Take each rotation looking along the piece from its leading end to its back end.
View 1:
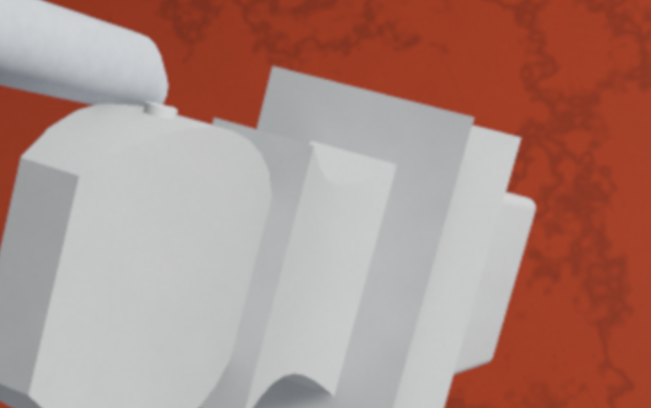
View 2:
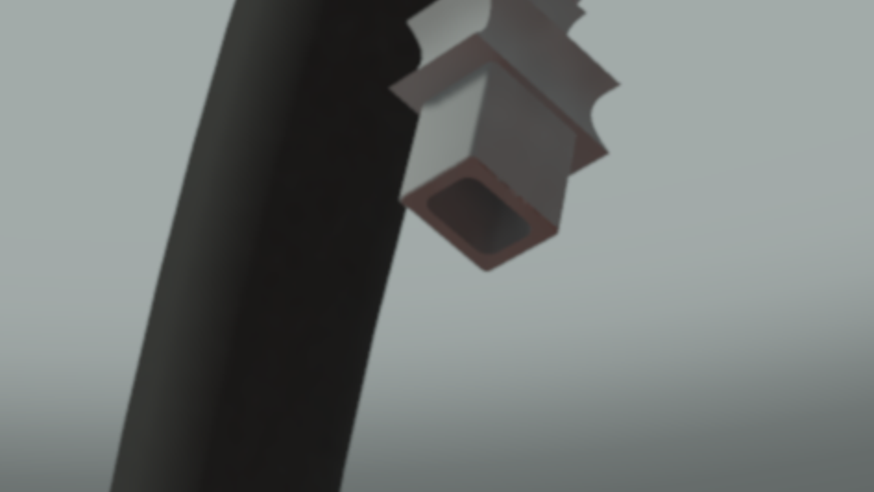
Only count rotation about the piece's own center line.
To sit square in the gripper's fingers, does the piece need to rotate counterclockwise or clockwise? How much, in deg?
clockwise, 18°
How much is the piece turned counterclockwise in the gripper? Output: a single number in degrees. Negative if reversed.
18
